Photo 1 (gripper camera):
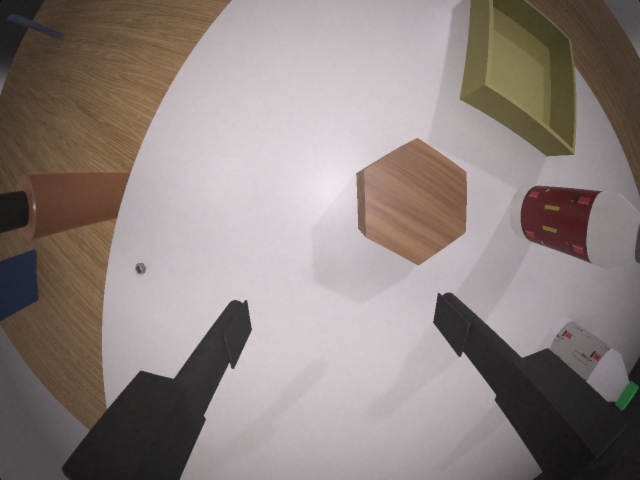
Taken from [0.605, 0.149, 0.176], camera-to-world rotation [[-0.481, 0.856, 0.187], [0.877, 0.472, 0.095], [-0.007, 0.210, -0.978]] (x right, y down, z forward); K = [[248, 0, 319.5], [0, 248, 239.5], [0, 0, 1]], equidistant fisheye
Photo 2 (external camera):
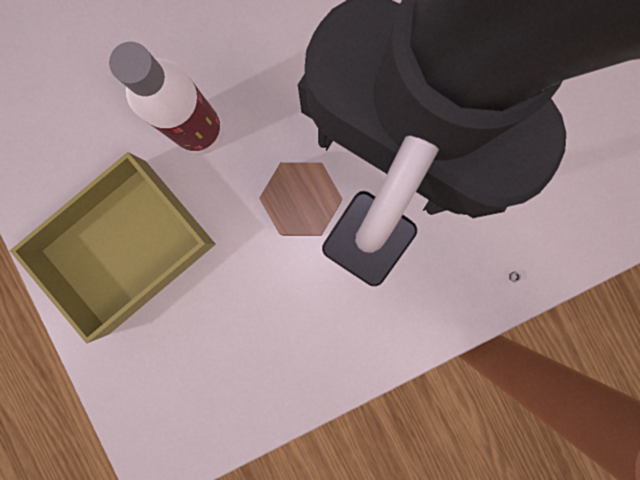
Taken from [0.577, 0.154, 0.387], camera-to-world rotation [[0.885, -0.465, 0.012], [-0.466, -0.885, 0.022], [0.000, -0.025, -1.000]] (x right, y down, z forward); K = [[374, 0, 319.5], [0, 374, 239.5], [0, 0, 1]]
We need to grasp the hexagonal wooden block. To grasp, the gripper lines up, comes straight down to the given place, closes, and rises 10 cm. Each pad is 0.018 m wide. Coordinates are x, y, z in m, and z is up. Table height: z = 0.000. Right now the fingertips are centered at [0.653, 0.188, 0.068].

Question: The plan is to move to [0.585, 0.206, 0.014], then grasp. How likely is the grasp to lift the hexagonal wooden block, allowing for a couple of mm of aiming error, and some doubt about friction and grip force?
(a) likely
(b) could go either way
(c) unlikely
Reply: a
